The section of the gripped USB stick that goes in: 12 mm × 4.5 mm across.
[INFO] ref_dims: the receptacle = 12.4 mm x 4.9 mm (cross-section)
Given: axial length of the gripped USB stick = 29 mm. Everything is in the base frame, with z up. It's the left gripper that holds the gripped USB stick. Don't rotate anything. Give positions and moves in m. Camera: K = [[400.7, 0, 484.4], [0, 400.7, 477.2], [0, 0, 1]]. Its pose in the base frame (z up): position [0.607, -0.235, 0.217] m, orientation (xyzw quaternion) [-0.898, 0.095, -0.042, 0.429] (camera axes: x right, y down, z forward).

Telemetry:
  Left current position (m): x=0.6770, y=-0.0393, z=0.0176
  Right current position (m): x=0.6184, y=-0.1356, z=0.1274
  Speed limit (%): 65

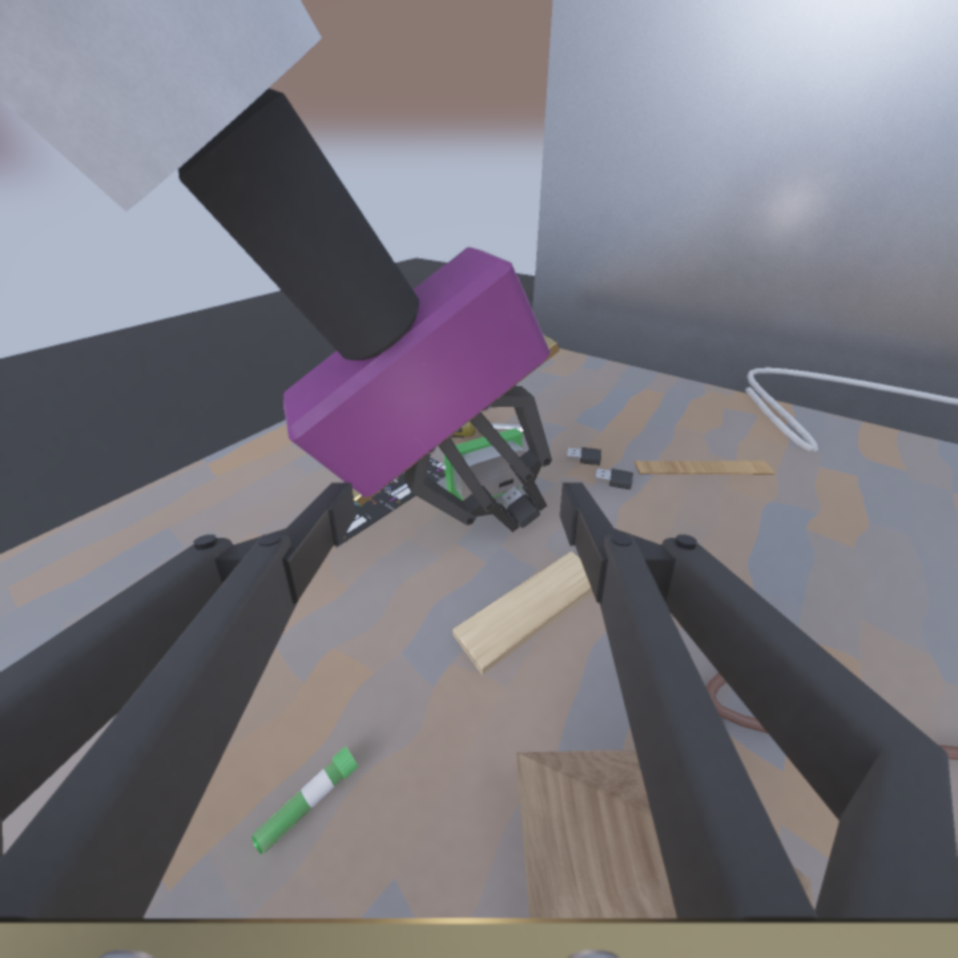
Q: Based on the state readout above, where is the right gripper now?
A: x=0.6184, y=-0.1356, z=0.1274

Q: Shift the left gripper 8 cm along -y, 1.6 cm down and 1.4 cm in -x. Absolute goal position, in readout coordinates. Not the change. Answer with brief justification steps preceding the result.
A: Now at x=0.6770, y=-0.0393, z=0.0176
Move by x=-0.0140, y=-0.0800, z=-0.0160
x: 0.6770 - 0.0140 = 0.6630
y: -0.0393 - 0.0800 = -0.1193
z: 0.0176 - 0.0160 = 0.0016
Answer: x=0.6630, y=-0.1193, z=0.0016
